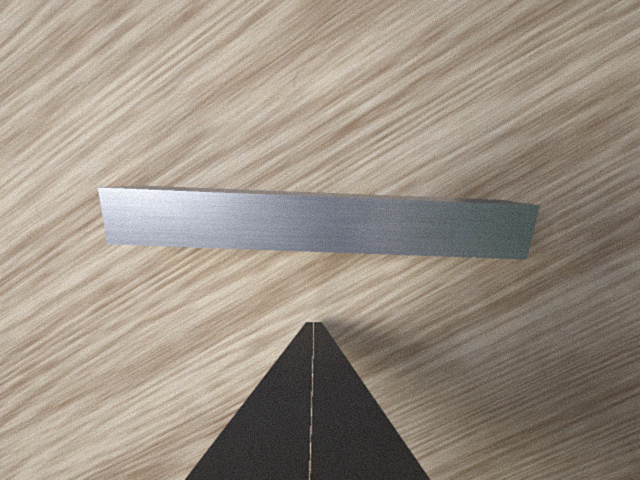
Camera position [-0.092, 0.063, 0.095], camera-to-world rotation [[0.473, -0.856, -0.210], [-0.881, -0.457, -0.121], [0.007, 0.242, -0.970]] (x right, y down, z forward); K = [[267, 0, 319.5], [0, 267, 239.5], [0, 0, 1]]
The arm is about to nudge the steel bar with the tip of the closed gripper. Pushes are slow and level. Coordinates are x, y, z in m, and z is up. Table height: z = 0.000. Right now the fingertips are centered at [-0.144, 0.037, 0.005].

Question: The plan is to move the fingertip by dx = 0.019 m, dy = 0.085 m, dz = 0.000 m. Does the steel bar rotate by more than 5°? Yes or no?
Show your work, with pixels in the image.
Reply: The push goes from [313, 331] to [111, 179].
In the image, it goes mostly left.
The center of mass is at [320, 220].
The push's line passes below the center of mass.
Pushing left, below the center of mass, turns it clockwise.
Answer: Yes

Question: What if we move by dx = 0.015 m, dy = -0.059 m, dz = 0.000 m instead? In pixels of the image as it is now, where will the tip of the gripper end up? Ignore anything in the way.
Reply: [462, 364]

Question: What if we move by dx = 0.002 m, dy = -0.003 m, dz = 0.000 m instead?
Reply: [321, 331]
